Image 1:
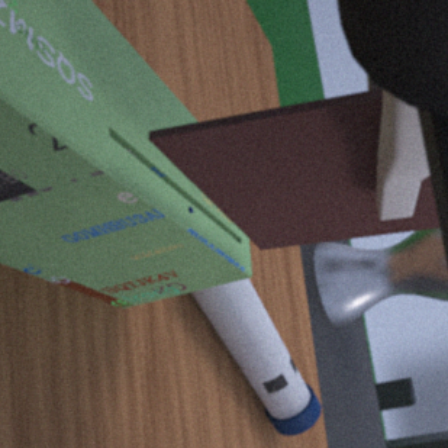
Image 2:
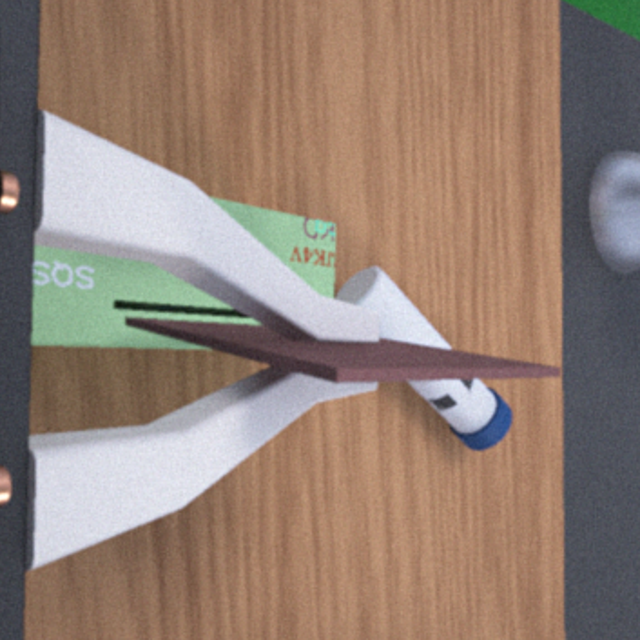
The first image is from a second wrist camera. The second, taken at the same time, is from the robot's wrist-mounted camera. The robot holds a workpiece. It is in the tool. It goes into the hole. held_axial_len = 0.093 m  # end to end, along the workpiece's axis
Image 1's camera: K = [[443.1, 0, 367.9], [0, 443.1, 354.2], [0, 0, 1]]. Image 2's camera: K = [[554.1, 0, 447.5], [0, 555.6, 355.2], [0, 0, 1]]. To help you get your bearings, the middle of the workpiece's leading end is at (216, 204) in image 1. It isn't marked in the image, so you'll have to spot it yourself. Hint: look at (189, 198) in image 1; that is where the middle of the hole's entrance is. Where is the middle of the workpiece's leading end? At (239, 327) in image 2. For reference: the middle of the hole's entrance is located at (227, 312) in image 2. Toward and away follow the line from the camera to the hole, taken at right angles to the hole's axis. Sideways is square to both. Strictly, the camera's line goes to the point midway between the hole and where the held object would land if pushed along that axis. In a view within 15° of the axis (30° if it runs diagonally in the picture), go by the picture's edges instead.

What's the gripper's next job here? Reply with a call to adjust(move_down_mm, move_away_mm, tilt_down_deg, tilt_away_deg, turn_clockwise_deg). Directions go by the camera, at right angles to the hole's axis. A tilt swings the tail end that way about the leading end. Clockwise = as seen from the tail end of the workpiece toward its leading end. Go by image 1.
adjust(-3.6, 2.9, -6, 1, 0)
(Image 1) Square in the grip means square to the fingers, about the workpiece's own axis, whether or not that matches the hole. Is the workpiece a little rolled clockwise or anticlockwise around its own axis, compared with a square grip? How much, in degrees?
0°
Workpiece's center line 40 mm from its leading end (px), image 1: (344, 185)
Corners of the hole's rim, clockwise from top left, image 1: (109, 126), (240, 238), (241, 244), (109, 135)
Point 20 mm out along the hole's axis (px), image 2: (256, 310)
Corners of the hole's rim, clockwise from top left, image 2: (114, 299), (315, 315), (315, 322), (114, 309)
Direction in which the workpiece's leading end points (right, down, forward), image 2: [-0.73, -0.13, 0.67]
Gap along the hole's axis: 9.2 mm
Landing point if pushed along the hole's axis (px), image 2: (226, 327)
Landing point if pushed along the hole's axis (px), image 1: (190, 211)
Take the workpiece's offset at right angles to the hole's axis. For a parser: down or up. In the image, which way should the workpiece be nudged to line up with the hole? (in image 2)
up
